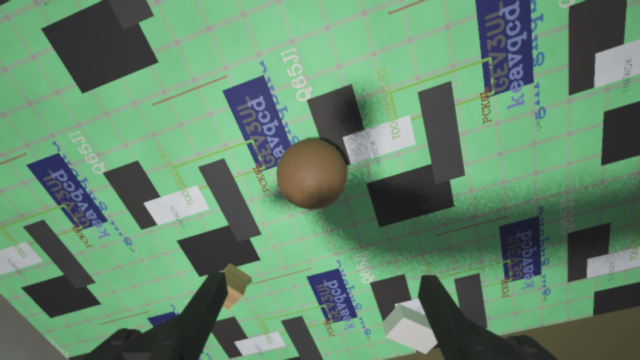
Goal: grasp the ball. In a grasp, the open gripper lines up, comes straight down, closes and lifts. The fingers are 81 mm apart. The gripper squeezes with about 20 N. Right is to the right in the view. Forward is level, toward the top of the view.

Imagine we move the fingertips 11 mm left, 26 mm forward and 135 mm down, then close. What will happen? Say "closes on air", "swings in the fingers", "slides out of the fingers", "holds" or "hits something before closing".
slides out of the fingers

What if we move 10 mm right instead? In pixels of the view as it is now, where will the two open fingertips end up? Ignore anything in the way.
(249, 283) and (442, 286)

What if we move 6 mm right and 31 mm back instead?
(249, 335) and (423, 338)

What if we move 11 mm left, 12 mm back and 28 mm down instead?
(228, 262) and (378, 264)

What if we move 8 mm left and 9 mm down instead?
(216, 268) and (394, 270)
